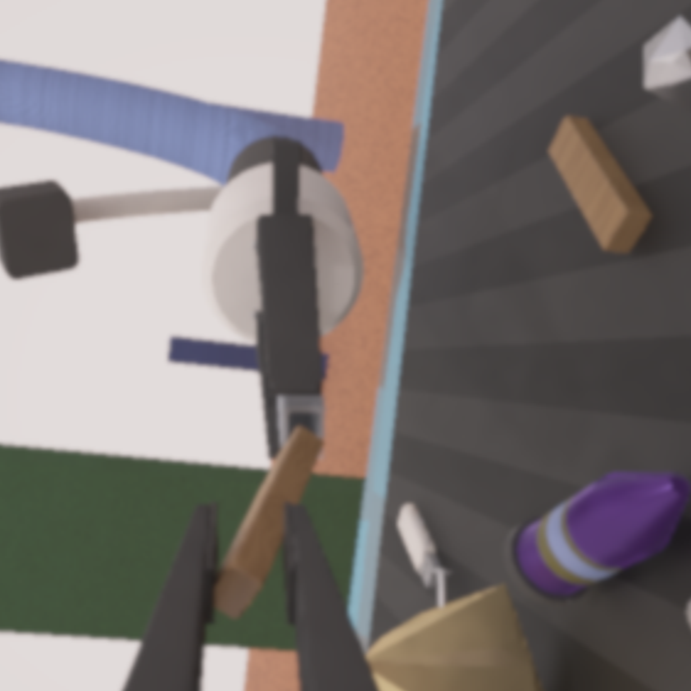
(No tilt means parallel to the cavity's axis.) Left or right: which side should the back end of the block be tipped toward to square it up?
Right
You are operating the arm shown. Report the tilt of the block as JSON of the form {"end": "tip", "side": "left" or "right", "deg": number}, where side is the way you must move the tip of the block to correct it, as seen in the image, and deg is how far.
{"end": "tip", "side": "left", "deg": 18}
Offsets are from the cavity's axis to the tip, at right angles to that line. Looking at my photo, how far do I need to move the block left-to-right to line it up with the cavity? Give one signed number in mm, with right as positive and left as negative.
+1 mm
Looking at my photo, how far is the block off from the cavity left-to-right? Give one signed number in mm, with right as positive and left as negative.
-1 mm
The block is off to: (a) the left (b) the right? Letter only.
a
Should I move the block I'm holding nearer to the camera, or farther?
I should move it farther.
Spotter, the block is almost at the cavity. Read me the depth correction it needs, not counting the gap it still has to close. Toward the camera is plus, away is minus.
-3 mm
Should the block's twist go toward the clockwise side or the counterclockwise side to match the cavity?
counterclockwise
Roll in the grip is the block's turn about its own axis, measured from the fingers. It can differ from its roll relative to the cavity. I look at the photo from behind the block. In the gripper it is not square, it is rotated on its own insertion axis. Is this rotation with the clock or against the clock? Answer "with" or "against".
with
